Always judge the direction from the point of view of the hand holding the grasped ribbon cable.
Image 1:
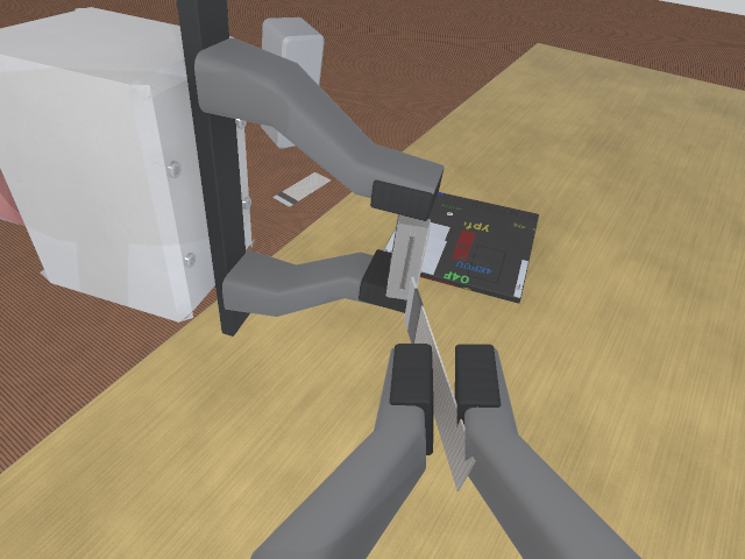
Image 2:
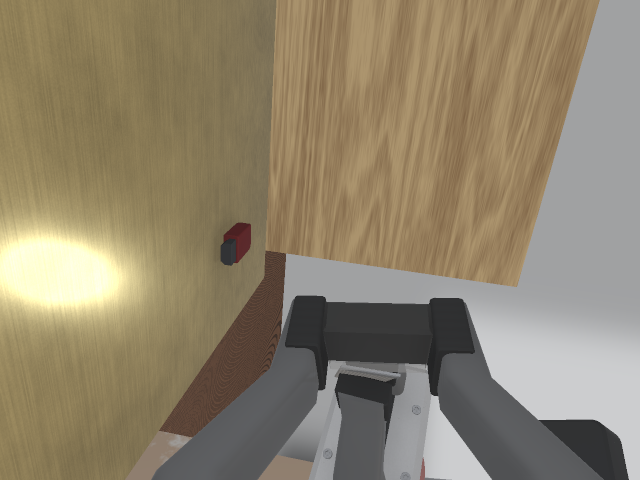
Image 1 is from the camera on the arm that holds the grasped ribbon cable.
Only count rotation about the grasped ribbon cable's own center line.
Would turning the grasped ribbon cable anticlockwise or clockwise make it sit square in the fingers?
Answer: Anticlockwise
